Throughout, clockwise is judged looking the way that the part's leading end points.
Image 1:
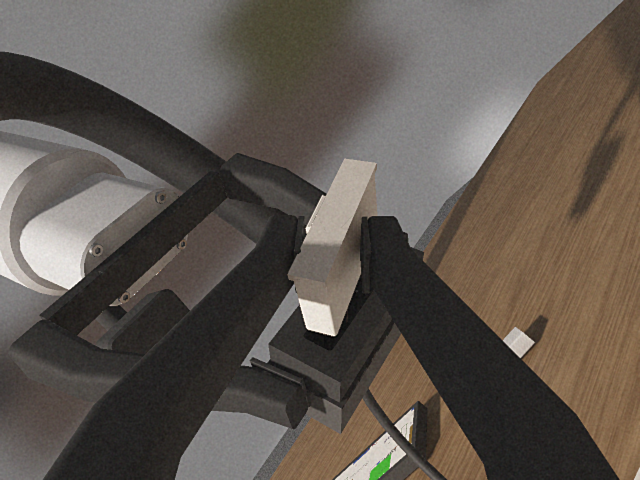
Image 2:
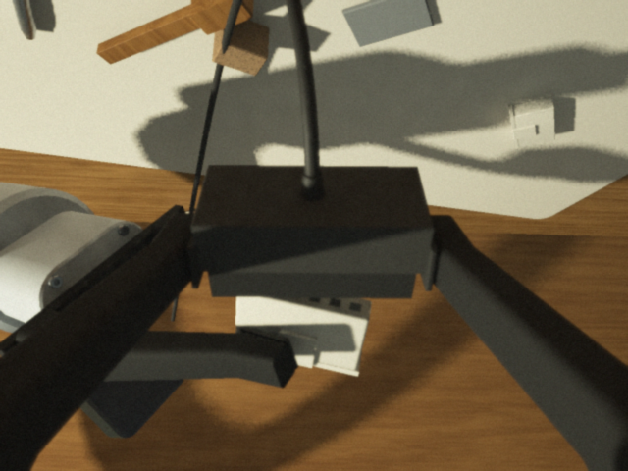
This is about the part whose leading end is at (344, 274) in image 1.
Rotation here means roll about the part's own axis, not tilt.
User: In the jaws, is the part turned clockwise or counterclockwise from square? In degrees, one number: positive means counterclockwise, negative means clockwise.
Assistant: -19
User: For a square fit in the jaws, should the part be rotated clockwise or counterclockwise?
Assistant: counterclockwise
